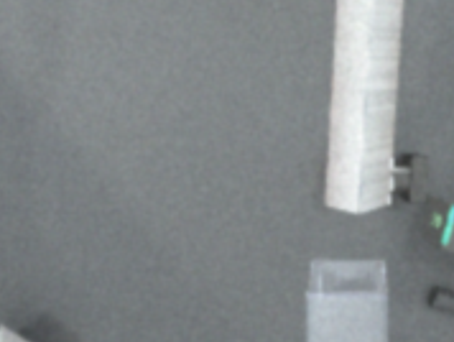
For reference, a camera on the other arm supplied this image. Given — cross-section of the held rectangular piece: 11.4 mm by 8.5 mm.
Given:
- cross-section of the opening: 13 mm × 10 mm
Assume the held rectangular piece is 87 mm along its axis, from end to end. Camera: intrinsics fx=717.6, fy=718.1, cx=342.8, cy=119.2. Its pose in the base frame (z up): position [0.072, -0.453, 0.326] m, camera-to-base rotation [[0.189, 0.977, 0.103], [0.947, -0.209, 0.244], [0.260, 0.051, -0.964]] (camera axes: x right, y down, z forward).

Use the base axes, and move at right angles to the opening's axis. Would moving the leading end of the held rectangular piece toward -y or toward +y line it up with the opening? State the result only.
-y
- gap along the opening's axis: 9.1 mm
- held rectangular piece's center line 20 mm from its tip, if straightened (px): (357, 102)
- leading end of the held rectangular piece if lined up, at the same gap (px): (347, 226)
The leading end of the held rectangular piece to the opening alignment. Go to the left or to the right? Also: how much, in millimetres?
left, 1.7 mm
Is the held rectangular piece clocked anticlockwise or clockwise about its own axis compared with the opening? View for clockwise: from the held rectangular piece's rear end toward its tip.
clockwise
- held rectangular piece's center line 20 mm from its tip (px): (363, 102)
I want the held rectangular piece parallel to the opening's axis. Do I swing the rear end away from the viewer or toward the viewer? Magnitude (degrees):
toward, 3°
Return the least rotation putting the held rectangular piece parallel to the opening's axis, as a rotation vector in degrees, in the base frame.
[1, 2, 4]
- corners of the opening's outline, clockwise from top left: (320, 262), (374, 262), (377, 291), (318, 290)
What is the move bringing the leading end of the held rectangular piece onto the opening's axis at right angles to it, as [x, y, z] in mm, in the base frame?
[0.6, -5.7, 13.0]
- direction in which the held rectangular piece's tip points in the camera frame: [-0.06, 0.99, 0.13]
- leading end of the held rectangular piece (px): (357, 203)
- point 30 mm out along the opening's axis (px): (348, 109)
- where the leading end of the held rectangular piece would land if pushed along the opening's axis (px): (356, 248)
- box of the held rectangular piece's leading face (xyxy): [322, 195, 390, 213]
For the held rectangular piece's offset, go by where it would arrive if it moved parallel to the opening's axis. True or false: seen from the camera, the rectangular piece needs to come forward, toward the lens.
True
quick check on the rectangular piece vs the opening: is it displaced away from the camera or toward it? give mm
away from the camera, 14.1 mm
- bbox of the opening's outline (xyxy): [318, 262, 377, 291]
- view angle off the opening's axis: 68°
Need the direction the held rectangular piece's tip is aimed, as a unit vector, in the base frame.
[0.97, -0.23, -0.09]
